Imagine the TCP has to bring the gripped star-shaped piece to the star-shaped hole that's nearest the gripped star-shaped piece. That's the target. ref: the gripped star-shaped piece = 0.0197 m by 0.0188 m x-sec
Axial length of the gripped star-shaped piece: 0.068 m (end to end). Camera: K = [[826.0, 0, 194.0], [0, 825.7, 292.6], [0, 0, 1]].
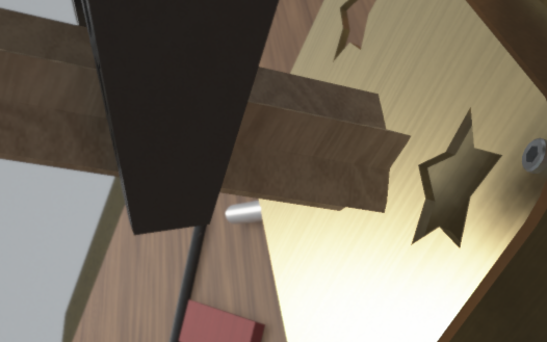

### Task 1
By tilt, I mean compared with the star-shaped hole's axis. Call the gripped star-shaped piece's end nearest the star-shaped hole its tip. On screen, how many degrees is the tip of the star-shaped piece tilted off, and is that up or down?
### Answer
5°, up
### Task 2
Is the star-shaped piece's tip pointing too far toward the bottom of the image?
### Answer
No
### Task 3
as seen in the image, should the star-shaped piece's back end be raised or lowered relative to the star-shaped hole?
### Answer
it should be raised.
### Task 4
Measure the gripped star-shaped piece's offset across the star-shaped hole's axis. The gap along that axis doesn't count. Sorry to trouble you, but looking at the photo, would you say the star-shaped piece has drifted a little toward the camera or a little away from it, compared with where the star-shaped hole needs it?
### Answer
away
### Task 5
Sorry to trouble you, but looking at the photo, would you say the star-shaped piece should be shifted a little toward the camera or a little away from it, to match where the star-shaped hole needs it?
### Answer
toward
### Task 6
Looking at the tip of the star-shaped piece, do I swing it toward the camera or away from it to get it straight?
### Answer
Toward
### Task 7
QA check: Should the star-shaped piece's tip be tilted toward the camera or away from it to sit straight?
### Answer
The tip should be tilted 11° toward the camera.
